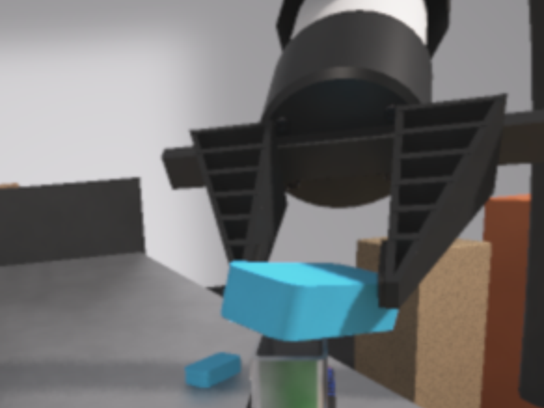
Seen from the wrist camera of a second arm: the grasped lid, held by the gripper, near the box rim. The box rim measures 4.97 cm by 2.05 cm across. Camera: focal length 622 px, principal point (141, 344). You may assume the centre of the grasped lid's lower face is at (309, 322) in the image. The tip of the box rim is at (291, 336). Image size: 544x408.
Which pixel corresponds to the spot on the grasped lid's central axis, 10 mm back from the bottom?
(317, 288)
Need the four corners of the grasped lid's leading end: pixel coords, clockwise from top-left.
(211, 313), (329, 306), (400, 329), (282, 343)
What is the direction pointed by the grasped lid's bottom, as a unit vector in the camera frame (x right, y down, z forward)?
[-0.14, 0.94, 0.30]
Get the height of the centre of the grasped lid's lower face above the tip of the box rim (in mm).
6 mm
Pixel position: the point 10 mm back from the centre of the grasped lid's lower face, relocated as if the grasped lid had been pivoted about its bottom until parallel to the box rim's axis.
(309, 288)
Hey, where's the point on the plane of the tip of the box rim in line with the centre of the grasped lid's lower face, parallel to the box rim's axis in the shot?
(309, 341)
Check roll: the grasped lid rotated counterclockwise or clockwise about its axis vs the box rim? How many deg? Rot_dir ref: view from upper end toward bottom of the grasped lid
clockwise, 37°
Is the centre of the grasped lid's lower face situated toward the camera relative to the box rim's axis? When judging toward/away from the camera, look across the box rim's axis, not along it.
yes
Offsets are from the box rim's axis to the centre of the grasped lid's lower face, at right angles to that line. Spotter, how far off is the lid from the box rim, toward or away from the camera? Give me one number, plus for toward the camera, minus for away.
+6 mm
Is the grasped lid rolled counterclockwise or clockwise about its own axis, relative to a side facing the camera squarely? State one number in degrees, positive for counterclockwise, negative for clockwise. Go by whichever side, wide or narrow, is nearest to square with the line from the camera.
-35
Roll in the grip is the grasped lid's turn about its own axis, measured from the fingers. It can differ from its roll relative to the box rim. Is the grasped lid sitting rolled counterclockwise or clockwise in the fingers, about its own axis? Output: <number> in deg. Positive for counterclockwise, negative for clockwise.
-28
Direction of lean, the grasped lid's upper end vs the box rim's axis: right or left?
right
